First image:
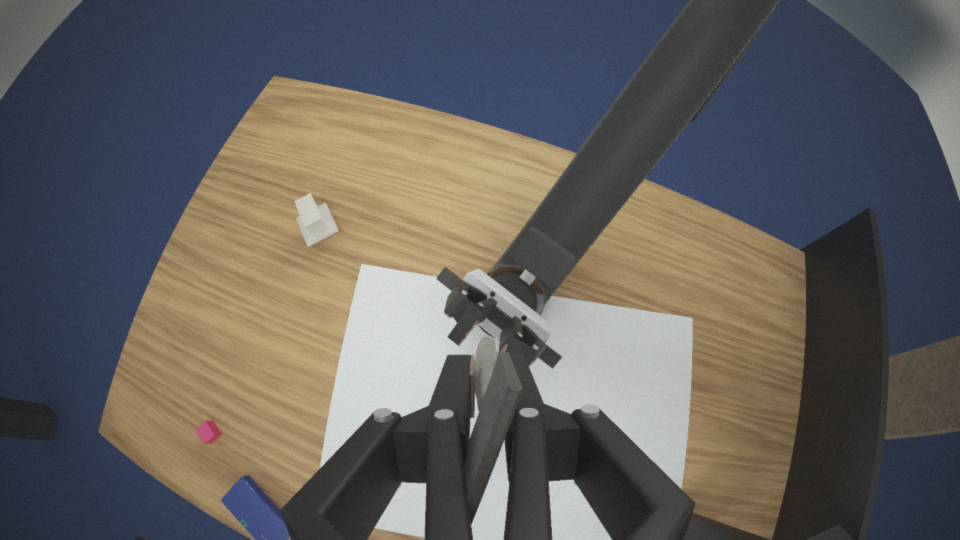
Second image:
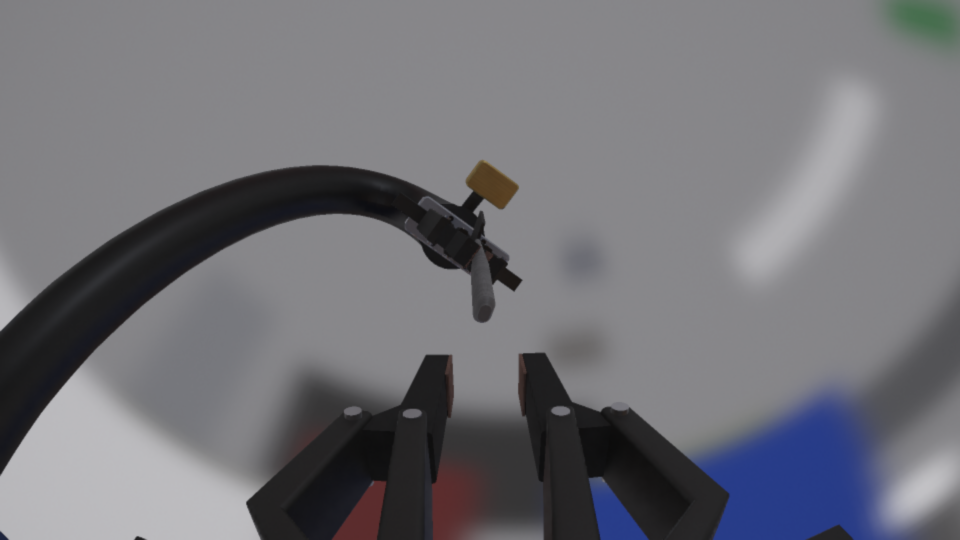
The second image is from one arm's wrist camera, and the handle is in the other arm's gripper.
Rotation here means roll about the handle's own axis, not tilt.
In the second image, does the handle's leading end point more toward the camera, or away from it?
Toward
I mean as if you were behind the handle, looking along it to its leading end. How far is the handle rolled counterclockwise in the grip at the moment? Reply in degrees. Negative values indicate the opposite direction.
-19.0
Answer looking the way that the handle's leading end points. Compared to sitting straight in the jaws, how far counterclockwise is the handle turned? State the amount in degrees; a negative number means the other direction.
-19.0
